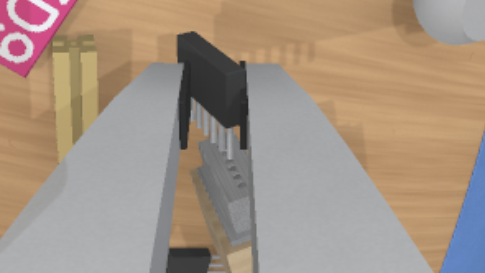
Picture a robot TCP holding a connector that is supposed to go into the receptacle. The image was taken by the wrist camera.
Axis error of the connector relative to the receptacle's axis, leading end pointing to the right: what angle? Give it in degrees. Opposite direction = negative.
-12
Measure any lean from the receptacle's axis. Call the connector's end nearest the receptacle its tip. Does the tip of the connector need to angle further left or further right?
Further right
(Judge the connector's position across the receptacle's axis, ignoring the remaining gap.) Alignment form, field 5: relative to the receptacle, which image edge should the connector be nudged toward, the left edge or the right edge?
Right edge
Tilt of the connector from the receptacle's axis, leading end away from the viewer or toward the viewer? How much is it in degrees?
2° toward
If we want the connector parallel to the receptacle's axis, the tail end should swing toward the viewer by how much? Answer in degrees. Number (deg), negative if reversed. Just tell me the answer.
2
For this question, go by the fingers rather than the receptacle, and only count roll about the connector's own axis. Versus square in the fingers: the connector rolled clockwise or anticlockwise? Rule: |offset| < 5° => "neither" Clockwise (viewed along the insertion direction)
anticlockwise
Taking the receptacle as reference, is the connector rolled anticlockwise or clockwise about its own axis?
anticlockwise
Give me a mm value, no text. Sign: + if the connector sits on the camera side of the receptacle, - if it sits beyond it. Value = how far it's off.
8.0
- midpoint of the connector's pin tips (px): (210, 137)
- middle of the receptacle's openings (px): (230, 164)
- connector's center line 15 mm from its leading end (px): (209, 78)
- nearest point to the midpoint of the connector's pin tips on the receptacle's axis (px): (217, 115)
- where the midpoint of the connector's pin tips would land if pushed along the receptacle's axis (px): (224, 187)
